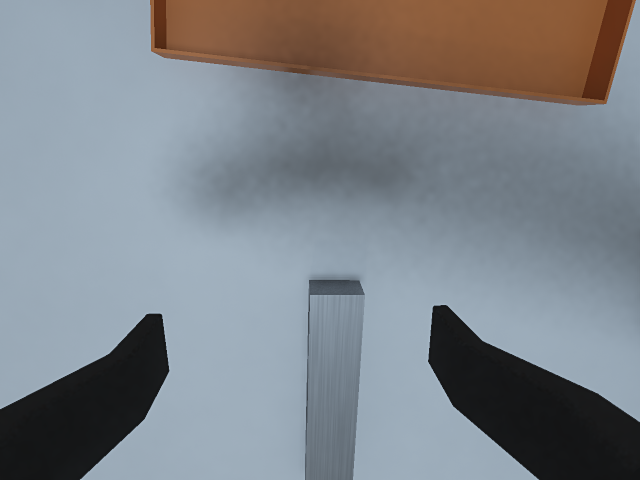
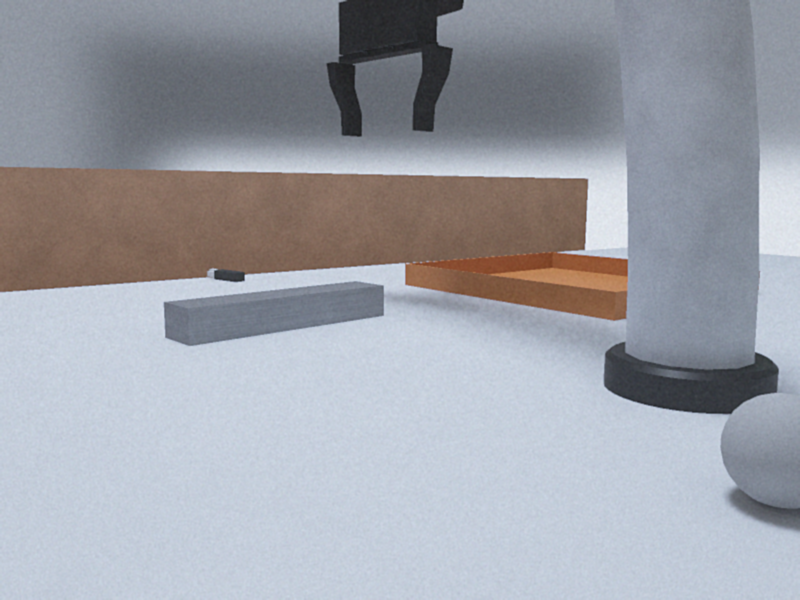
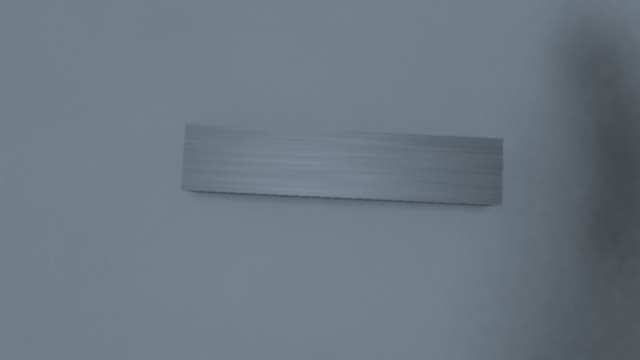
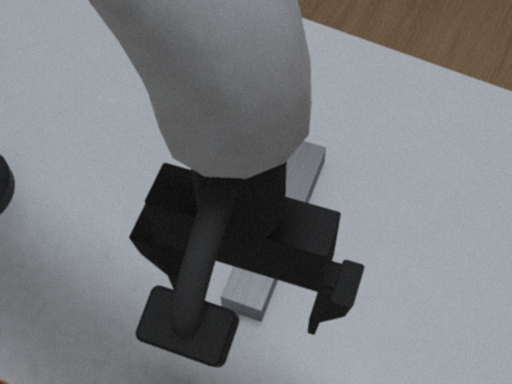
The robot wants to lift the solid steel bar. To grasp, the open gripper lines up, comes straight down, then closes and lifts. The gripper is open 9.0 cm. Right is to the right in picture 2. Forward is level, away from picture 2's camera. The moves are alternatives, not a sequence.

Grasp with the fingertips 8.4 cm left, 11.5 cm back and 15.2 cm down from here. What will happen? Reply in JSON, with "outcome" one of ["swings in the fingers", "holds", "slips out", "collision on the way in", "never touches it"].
{"outcome": "holds"}

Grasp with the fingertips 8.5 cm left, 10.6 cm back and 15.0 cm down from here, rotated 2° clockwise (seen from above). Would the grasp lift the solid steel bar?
Yes.

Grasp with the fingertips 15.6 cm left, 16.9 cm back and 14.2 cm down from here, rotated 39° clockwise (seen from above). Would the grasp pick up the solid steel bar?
No.

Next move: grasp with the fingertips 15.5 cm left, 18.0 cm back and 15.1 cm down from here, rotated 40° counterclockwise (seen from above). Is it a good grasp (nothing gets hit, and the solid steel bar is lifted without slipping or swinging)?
No

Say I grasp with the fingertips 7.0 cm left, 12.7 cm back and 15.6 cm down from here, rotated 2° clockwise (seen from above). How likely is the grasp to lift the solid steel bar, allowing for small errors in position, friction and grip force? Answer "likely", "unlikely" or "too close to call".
likely

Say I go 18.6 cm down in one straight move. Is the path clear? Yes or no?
No

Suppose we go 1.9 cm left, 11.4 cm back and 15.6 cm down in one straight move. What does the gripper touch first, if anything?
The solid steel bar
